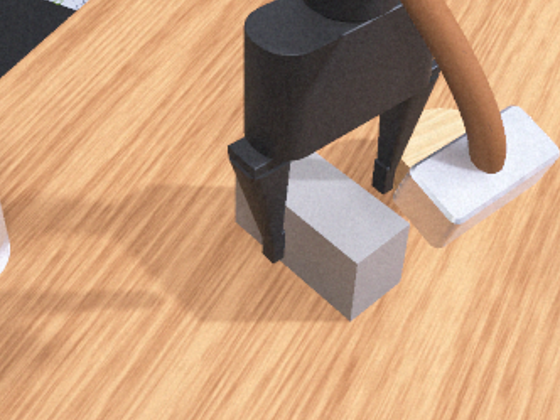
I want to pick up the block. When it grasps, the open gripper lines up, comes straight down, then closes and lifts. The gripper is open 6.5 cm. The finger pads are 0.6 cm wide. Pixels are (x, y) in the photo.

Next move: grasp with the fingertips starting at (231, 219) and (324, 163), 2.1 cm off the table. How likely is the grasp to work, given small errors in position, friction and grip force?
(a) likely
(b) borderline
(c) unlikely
a
